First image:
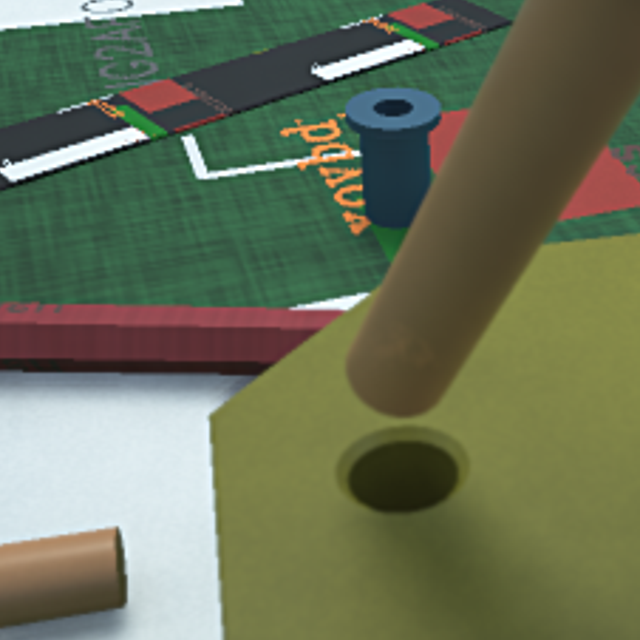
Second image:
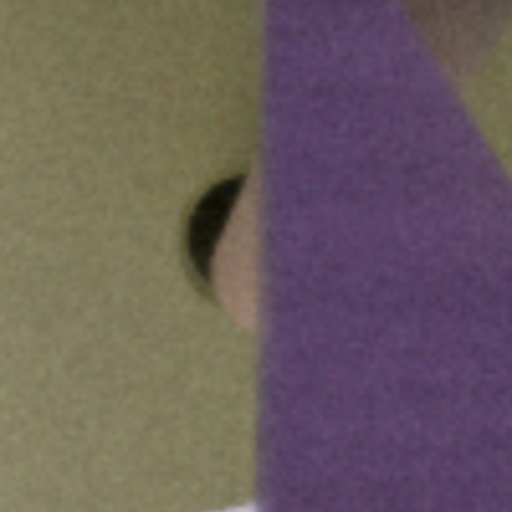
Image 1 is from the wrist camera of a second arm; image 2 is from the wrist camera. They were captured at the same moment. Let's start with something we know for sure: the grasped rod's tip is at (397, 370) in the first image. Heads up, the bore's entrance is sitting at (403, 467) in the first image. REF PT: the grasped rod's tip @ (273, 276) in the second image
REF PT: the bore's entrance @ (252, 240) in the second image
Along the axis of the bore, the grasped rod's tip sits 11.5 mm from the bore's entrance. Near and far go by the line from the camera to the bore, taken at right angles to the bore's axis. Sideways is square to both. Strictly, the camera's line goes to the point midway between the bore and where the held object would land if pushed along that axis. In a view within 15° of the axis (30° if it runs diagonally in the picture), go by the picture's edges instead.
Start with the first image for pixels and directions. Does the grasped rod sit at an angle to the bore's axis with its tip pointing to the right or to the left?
left
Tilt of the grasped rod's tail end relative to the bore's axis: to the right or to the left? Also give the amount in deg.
17° right
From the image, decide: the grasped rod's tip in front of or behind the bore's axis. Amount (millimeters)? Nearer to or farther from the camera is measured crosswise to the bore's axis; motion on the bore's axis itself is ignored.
0.1 mm behind
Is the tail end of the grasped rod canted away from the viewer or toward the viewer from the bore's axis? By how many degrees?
25° toward
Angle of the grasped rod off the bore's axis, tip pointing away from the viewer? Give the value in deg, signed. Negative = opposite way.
25
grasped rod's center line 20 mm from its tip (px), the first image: (465, 253)
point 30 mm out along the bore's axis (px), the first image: (389, 192)
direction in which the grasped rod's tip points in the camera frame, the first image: [-0.42, 0.53, 0.74]
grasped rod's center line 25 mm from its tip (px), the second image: (329, 172)
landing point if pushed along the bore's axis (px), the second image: (252, 241)
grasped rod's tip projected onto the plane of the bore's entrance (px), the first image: (402, 467)
